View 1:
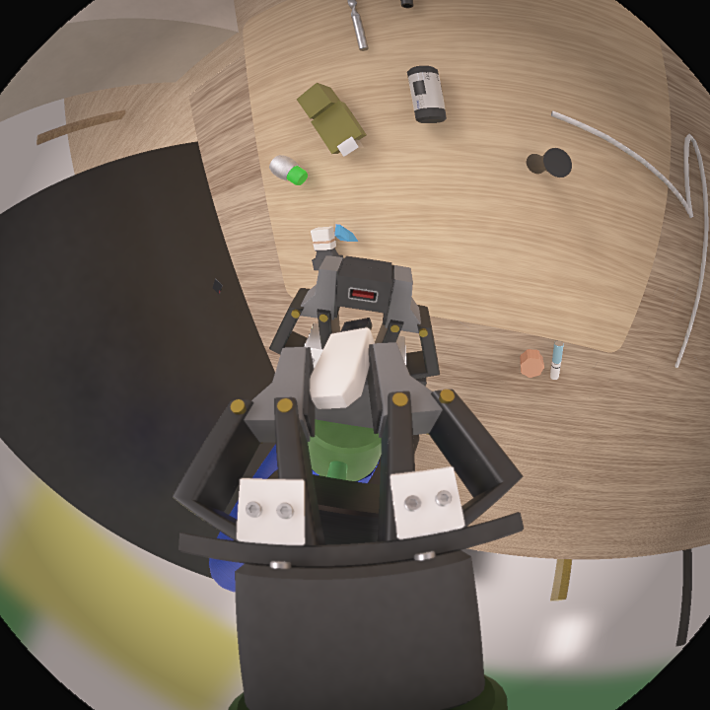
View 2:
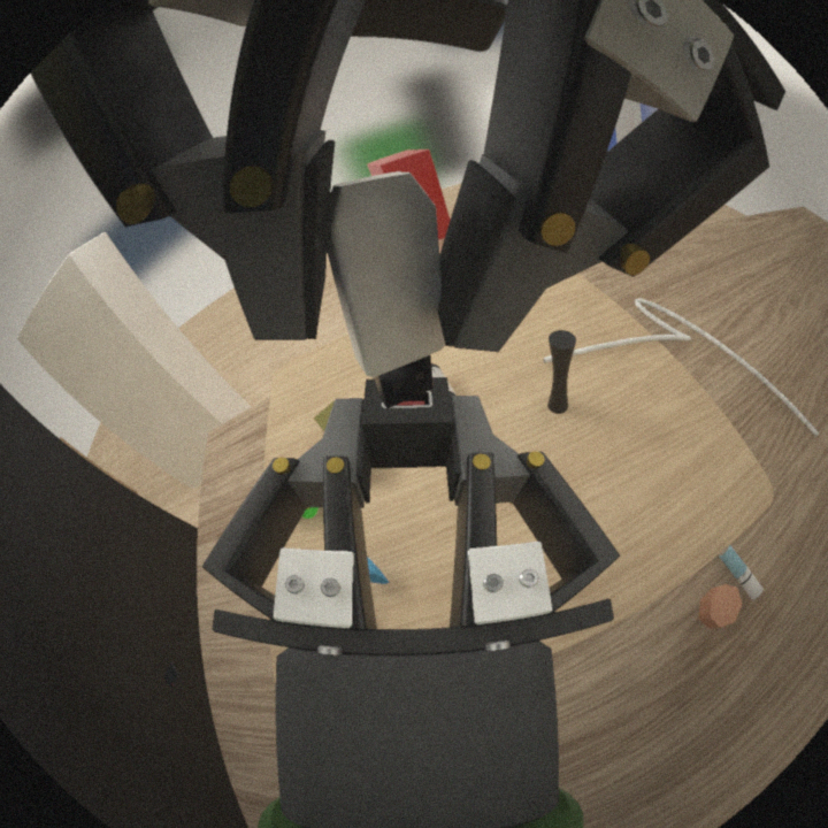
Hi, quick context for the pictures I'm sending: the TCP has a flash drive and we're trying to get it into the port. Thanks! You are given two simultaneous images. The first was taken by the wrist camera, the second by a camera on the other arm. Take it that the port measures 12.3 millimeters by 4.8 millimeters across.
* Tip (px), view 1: (358, 323)
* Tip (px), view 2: (406, 393)
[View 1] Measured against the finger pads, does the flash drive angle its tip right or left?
Right
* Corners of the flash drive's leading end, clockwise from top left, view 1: (344, 321), (369, 316), (372, 325), (347, 330)
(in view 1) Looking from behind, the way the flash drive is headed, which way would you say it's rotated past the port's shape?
Counterclockwise.
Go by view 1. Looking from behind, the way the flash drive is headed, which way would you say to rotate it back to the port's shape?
Clockwise.
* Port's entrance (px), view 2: (406, 399)
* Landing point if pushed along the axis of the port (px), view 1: (360, 309)
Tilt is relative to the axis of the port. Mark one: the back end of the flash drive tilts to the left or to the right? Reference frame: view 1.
left
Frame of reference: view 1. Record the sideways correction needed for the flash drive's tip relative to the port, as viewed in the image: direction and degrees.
Left, 6°
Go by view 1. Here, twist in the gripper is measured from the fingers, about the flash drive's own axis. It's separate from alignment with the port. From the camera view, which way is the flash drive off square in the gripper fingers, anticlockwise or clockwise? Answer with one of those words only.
anticlockwise
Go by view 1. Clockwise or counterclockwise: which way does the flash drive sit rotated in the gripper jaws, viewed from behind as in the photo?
Counterclockwise
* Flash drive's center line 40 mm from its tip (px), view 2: (377, 217)
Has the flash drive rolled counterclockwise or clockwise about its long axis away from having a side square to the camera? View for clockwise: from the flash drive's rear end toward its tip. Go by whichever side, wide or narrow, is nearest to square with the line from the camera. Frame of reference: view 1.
Counterclockwise
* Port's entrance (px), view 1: (362, 294)
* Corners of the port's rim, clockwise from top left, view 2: (384, 393), (428, 392), (429, 405), (384, 406)
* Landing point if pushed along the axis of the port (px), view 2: (407, 423)
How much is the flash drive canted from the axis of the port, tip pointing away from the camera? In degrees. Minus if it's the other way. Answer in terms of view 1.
3
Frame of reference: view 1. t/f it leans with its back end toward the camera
true
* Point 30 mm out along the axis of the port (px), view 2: (405, 305)
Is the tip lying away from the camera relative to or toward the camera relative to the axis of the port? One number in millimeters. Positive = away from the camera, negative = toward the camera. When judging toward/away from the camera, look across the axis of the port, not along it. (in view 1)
8
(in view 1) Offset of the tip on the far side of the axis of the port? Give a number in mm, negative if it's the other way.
8
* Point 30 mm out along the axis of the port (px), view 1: (355, 335)
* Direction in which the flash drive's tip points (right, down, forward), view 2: [0.10, 0.66, 0.75]
